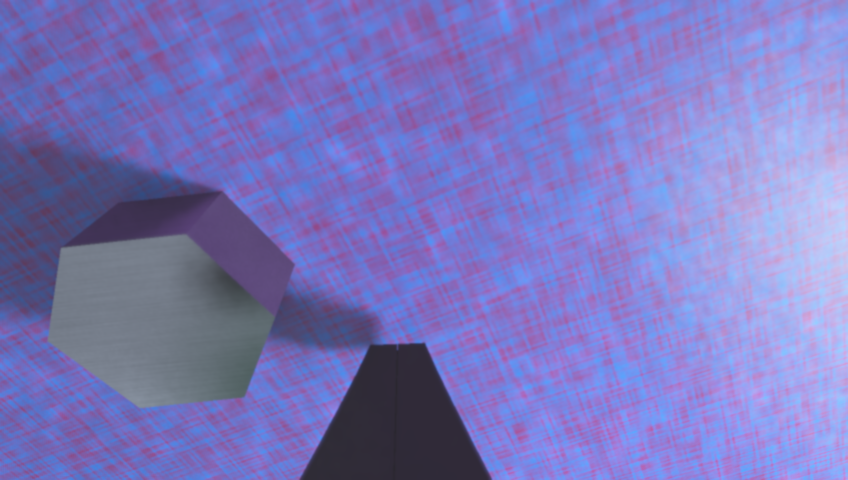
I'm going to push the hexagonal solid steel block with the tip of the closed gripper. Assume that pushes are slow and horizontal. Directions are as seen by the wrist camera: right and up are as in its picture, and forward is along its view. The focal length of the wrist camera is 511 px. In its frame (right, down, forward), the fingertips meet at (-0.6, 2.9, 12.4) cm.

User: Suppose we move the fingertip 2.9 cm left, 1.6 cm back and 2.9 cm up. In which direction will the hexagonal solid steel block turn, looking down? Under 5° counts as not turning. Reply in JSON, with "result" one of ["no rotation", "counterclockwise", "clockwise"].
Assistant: {"result": "counterclockwise"}

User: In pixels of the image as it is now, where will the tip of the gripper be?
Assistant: (255, 238)
